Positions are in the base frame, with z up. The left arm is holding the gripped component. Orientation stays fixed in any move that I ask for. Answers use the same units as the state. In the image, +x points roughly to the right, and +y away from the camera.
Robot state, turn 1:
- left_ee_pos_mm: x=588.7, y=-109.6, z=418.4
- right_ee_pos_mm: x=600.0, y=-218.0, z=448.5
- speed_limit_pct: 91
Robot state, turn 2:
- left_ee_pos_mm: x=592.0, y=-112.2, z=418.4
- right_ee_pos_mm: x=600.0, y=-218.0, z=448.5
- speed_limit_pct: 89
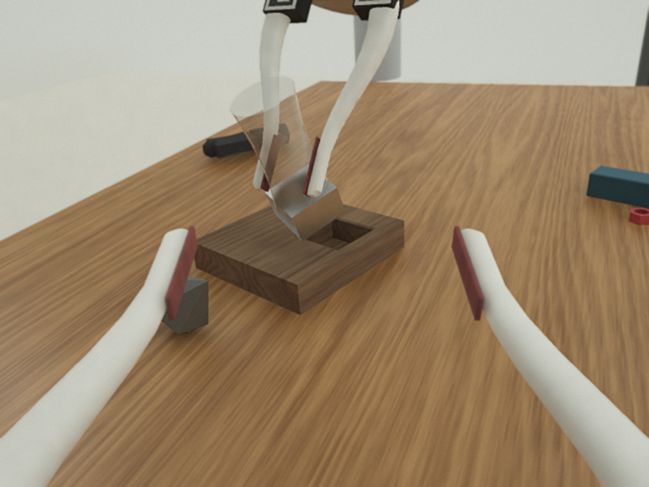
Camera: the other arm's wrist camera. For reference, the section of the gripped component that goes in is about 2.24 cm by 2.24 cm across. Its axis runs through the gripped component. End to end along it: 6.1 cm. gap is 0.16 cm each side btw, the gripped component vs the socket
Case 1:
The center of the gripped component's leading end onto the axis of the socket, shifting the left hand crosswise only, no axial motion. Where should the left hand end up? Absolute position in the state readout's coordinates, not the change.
x=602.8, y=-101.2, z=418.4
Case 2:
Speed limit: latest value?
89%
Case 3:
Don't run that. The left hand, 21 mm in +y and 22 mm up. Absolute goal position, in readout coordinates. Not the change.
x=592.0, y=-91.2, z=440.4
